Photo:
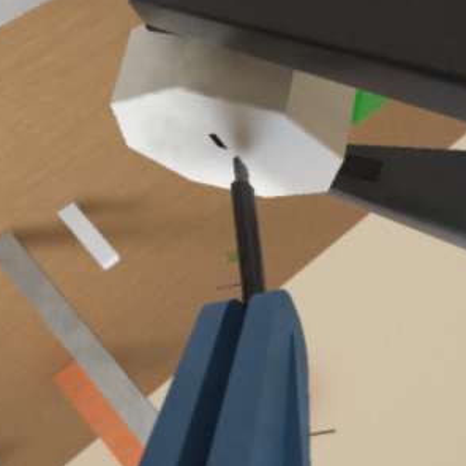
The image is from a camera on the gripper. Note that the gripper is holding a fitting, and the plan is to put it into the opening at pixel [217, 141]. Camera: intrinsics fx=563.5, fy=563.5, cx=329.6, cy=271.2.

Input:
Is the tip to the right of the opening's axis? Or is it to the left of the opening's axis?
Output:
Right
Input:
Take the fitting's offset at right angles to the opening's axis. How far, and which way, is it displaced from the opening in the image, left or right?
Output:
5.1 mm right
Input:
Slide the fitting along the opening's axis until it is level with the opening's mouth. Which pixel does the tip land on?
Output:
(241, 153)
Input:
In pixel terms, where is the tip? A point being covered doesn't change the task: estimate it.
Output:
(239, 162)
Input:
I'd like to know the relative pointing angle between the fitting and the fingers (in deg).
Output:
36
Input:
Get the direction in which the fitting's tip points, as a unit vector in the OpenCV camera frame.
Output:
[-0.15, -0.95, 0.28]
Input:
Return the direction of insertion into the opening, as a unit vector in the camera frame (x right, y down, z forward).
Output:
[0.17, -0.96, 0.22]
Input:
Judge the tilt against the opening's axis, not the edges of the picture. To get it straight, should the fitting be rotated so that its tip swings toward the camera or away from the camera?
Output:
Toward the camera
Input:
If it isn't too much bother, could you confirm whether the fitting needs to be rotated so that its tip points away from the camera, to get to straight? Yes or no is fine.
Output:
No
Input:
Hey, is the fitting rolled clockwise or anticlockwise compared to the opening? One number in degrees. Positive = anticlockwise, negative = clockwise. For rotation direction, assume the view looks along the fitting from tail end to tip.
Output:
0
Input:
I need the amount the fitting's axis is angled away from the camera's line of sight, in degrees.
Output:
62
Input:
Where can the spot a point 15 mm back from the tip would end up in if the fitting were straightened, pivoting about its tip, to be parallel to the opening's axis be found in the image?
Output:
(223, 234)
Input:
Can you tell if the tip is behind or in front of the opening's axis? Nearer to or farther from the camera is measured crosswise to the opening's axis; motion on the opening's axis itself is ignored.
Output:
Behind
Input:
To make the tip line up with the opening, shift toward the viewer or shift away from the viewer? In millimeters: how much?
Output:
2.7 mm toward
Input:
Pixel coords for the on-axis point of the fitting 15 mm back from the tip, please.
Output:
(247, 233)
